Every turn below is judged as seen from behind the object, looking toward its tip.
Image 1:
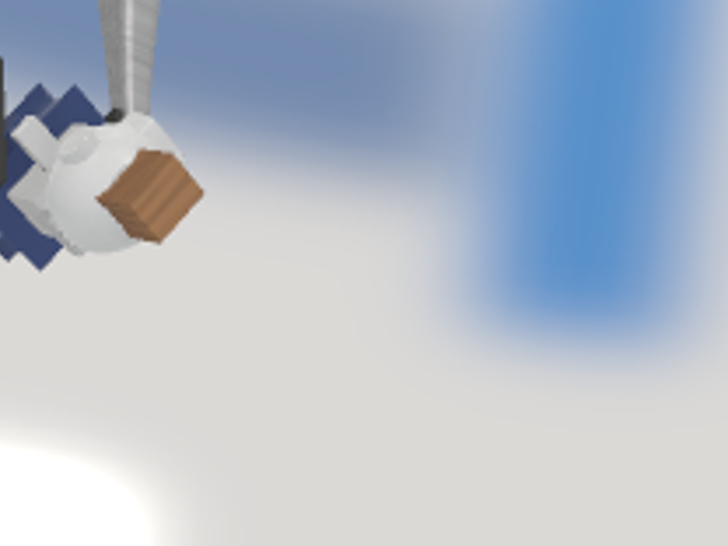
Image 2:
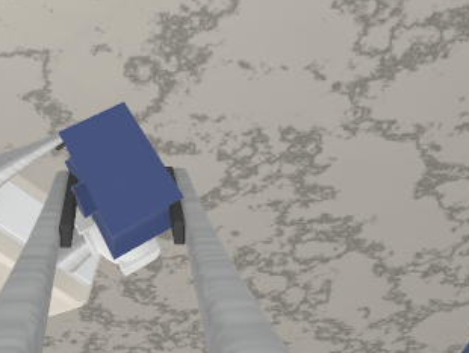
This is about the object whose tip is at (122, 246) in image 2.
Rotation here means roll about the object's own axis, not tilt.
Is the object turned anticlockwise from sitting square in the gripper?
yes
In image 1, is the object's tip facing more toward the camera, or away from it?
toward
